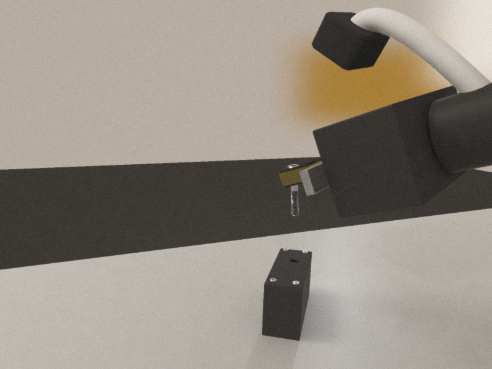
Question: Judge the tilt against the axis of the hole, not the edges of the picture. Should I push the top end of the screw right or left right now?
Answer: Right
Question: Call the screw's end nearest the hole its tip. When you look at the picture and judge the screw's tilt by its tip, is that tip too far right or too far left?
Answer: The tip is too far right.
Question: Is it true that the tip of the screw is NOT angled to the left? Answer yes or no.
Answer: yes
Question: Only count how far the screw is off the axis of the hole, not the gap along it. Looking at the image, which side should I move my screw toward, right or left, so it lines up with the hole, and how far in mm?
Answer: Right, 1.4 mm
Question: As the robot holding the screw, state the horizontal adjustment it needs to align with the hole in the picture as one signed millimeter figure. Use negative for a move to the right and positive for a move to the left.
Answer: -1.4 mm
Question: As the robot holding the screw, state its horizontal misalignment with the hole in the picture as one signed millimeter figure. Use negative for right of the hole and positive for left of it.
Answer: +1.4 mm
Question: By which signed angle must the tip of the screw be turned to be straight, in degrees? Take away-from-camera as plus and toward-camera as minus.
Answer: -6°
